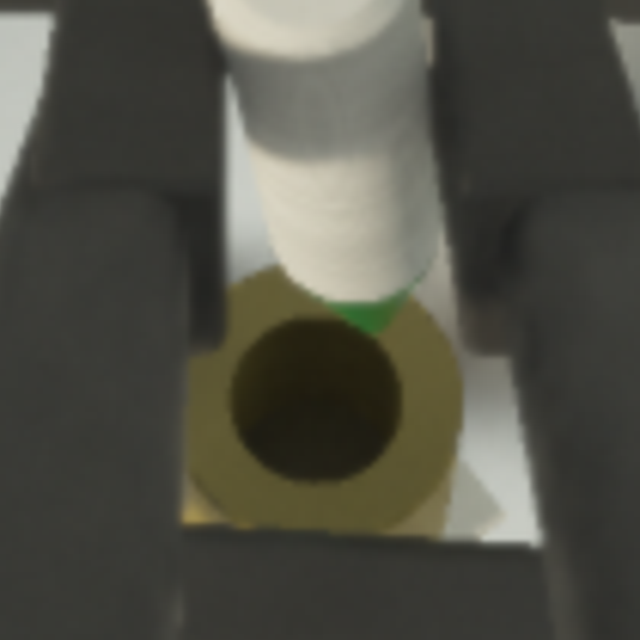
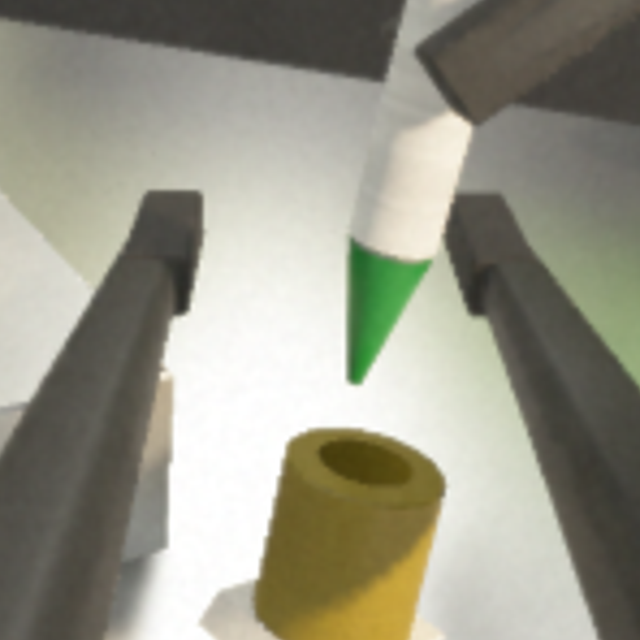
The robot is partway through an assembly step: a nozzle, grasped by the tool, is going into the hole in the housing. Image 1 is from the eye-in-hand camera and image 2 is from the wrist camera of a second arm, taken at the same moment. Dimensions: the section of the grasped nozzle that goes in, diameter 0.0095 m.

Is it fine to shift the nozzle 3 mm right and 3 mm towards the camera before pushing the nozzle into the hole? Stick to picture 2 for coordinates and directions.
No. Tilt the nozzle's back end 2° left and 5° away from the camera, pivoting on its tip. Then make that move, and slide it straight in.
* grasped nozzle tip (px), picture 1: [374, 318]
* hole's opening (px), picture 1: [316, 399]
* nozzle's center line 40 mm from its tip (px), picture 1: [327, 56]
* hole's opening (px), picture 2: [365, 462]
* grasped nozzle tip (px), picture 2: [353, 382]
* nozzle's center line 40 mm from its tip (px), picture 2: [447, 33]
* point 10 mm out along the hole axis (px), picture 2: [385, 377]
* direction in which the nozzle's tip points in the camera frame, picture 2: [-0.22, 0.93, 0.28]
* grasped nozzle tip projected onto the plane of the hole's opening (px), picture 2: [339, 445]
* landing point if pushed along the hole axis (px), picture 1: [371, 360]
